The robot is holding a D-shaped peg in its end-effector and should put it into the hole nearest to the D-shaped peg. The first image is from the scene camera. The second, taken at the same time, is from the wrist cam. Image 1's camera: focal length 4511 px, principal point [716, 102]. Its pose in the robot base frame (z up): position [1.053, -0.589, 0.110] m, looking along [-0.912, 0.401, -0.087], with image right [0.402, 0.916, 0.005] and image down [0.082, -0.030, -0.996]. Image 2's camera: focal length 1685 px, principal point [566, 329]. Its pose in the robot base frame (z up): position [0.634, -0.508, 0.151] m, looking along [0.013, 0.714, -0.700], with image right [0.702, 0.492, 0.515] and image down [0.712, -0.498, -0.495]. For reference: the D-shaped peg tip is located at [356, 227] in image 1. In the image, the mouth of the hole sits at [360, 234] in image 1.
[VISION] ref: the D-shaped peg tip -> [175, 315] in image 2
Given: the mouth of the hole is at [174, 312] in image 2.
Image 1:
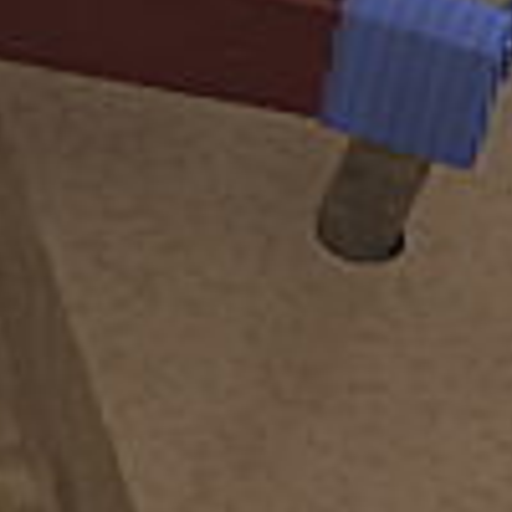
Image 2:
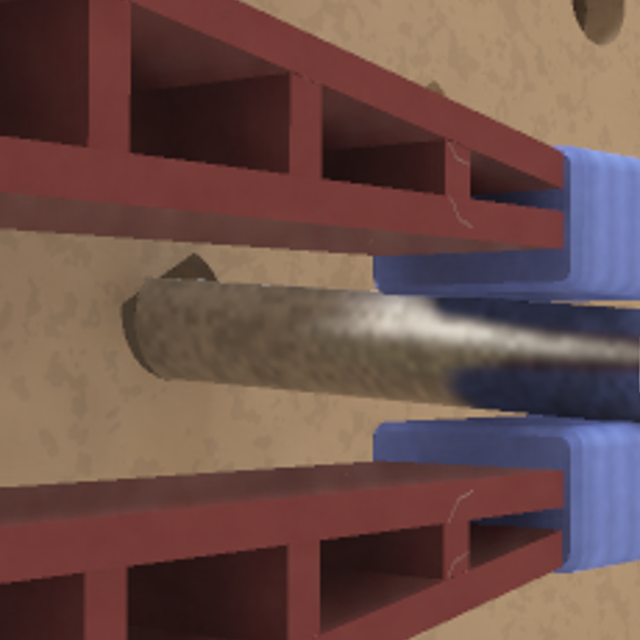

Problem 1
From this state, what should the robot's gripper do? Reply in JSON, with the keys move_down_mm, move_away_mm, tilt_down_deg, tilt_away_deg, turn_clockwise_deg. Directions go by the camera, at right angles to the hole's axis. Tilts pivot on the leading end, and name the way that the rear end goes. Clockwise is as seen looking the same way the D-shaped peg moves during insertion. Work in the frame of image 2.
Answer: {"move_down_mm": -0.2, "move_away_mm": 0.7, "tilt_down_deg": -4, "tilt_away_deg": -9, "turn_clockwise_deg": -31}
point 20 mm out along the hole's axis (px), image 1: [397, 83]
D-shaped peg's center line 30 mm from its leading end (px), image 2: [565, 345]
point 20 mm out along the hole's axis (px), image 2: [393, 309]
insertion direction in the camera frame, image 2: [-0.82, 0.01, 0.57]
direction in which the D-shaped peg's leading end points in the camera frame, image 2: [-0.90, -0.06, 0.44]
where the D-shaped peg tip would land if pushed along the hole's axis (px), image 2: [167, 315]
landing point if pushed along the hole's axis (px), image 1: [354, 233]
